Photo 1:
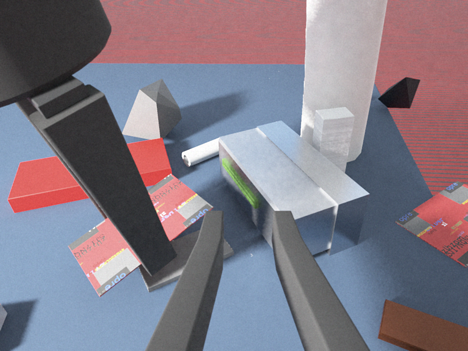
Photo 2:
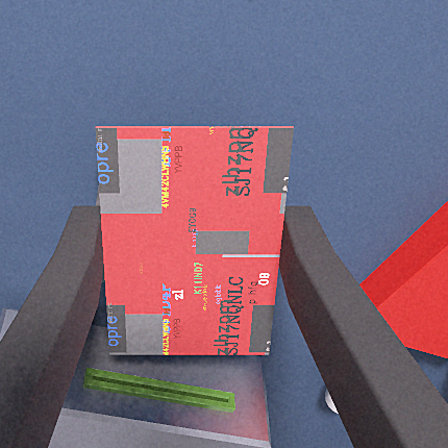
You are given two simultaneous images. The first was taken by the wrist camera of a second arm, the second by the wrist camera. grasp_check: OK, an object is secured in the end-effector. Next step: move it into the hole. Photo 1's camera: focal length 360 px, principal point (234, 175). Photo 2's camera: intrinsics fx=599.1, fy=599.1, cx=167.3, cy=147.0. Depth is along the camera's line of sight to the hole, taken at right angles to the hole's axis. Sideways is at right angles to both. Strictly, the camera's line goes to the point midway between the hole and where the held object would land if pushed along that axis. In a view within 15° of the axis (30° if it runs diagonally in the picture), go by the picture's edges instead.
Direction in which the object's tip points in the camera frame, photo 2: [0.00, 0.88, 0.47]
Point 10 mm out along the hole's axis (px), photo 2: (169, 375)
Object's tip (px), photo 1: (190, 189)
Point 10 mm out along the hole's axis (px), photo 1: (224, 185)
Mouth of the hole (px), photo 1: (237, 182)
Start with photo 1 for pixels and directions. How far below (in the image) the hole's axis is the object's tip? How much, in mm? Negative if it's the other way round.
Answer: -4.2
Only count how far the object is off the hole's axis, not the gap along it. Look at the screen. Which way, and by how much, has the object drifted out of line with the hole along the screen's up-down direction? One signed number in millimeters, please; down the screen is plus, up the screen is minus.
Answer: -4.2 mm
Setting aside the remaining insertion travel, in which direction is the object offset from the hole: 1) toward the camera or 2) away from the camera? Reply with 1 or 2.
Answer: 1
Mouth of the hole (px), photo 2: (161, 388)
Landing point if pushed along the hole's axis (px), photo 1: (236, 176)
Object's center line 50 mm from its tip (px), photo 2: (192, 234)
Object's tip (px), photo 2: (189, 354)
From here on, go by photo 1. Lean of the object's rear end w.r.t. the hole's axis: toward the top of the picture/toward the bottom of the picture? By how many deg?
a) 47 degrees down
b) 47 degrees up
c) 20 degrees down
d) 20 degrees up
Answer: c
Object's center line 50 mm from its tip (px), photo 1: (131, 233)
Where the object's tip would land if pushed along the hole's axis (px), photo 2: (161, 402)
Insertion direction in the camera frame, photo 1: [0.92, -0.26, 0.30]
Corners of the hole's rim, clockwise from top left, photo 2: (95, 375), (225, 397), (226, 400), (95, 378)
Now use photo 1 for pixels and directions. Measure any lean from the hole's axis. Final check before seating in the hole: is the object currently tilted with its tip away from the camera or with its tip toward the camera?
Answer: It is tilted with its tip 5° away from the camera.
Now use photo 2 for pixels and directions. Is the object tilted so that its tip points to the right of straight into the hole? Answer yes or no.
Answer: yes
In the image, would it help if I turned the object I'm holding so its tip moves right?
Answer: No
